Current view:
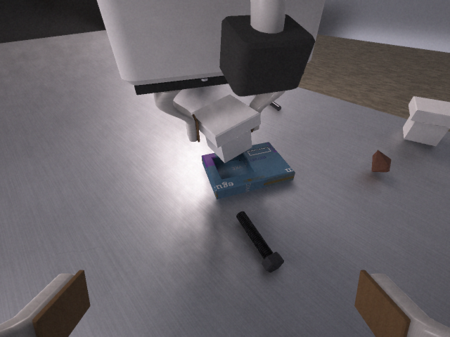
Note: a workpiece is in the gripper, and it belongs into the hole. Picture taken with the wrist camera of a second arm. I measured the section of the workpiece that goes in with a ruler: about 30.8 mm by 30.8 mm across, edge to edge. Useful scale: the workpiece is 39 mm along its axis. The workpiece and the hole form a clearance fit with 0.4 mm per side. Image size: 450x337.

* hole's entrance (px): (232, 164)
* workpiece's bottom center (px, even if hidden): (229, 147)
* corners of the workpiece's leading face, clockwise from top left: (209, 146), (233, 133), (250, 147), (225, 162)
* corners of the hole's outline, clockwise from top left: (212, 157), (241, 151), (254, 171), (222, 178)
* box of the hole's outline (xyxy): [212, 151, 254, 178]
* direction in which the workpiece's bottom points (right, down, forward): [0.15, 0.66, 0.74]
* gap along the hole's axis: 12.0 mm
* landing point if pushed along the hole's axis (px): (229, 157)
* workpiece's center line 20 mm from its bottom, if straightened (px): (229, 129)
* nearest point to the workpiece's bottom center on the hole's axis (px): (233, 154)

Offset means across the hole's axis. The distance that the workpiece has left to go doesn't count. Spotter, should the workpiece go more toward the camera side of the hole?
Yes

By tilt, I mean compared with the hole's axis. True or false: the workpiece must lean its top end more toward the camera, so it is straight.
False

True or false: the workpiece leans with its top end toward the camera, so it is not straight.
True

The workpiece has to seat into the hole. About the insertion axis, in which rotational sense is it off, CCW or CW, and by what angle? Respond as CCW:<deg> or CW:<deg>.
CCW:14.6

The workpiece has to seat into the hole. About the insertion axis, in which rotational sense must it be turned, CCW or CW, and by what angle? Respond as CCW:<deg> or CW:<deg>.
CW:14.6

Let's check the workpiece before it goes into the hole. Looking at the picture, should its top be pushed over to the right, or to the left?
Right

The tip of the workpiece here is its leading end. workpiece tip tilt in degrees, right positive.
7.9

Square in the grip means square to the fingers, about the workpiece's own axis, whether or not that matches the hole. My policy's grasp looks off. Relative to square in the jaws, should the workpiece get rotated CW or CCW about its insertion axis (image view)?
CW
